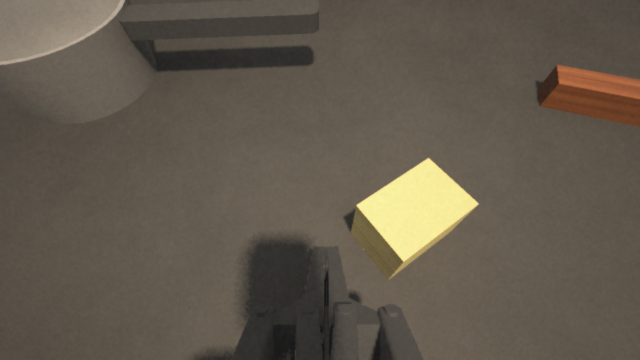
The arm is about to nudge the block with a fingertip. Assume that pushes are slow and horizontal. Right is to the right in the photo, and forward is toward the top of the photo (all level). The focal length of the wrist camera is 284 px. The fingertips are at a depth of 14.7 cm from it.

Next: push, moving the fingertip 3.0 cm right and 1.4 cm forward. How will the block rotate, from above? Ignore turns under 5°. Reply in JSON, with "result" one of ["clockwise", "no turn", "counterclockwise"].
{"result": "no turn"}

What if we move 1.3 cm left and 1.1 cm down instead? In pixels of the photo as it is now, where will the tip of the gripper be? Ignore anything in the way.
(301, 269)

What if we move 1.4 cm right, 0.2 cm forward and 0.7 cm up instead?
(353, 255)

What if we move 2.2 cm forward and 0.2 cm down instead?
(325, 226)

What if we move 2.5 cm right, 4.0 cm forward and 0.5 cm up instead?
(368, 191)

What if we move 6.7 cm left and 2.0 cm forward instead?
(205, 228)

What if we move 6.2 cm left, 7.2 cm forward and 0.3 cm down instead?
(230, 156)
